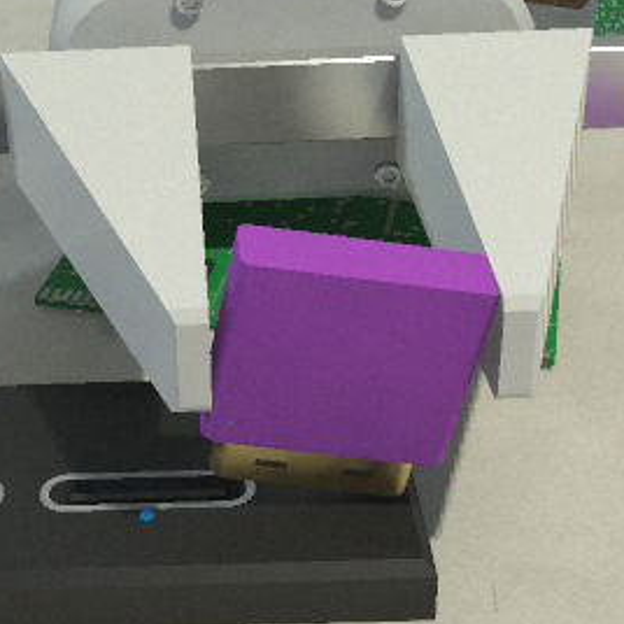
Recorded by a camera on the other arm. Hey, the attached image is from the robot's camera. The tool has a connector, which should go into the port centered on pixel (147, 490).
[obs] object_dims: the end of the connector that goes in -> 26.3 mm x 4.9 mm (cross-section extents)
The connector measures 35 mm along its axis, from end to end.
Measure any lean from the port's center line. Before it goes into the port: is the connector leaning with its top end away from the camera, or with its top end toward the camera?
toward
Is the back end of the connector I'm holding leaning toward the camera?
Yes.
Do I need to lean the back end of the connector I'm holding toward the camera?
No.
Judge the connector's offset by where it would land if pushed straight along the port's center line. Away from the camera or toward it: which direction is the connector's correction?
Away from the camera.
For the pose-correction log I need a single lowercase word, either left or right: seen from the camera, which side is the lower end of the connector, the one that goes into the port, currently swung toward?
left
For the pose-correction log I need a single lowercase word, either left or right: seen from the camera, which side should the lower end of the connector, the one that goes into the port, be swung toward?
right
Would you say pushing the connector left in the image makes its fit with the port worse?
No
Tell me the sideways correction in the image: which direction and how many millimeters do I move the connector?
Left, 21.4 mm
